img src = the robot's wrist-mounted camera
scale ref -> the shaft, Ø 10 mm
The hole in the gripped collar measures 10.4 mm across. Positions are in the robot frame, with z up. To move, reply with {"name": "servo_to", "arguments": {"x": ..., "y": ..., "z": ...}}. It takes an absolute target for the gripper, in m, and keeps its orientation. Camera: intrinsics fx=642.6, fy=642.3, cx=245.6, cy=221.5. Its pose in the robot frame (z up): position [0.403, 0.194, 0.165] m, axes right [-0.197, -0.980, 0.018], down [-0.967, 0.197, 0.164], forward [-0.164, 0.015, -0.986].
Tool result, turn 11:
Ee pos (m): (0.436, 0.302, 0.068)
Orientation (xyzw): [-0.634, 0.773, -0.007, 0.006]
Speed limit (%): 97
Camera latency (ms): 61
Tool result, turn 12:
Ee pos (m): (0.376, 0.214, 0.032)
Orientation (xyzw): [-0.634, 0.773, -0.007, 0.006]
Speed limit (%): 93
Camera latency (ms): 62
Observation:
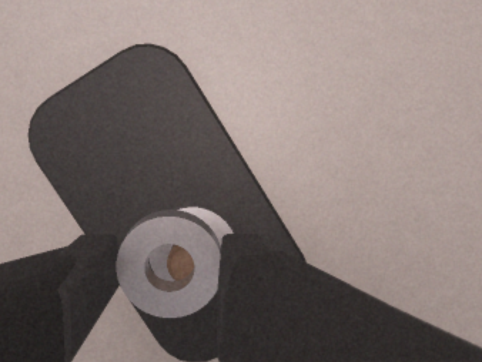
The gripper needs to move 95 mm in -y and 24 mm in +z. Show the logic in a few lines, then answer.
Now at (0.376, 0.214, 0.032)
Move by (0.000, -0.095, 0.024)
x: 0.376 + 0.000 = 0.376
y: 0.214 - 0.095 = 0.119
z: 0.032 + 0.024 = 0.056
So: {"name": "servo_to", "arguments": {"x": 0.376, "y": 0.119, "z": 0.056}}
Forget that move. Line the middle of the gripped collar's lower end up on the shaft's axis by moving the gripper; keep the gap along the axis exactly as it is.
{"name": "servo_to", "arguments": {"x": 0.373, "y": 0.211, "z": 0.032}}
